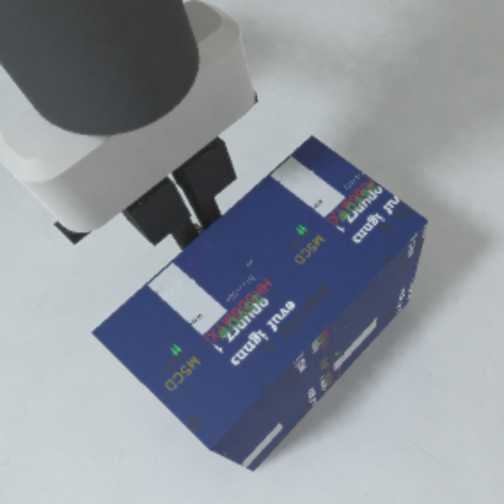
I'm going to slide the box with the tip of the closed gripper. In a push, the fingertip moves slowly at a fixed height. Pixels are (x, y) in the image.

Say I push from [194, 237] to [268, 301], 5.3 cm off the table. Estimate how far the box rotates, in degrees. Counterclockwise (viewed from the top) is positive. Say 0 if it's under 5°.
0
